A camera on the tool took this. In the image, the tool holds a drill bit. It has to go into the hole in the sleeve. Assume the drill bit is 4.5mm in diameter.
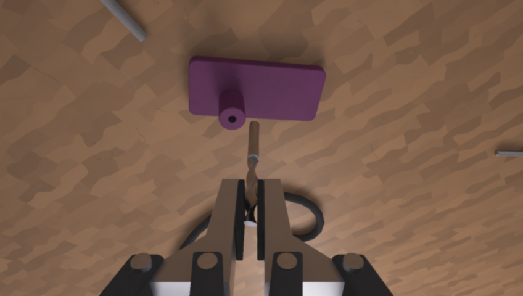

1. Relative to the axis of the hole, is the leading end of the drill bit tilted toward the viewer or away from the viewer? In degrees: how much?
5 degrees away
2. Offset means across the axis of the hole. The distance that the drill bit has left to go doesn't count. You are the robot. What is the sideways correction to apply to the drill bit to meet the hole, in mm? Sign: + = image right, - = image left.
-10.8 mm
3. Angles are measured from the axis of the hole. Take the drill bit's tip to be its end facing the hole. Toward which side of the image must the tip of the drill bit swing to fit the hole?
Left
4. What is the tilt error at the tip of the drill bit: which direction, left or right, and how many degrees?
Right, 5°
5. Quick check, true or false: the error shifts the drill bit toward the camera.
True
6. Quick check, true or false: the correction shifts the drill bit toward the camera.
False
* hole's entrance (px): [232, 119]
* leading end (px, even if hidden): [254, 124]
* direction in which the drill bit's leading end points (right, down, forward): [0.00, -0.55, 0.84]
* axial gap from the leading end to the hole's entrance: 36.1 mm
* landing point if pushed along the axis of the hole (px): [248, 86]
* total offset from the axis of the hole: 22.6 mm
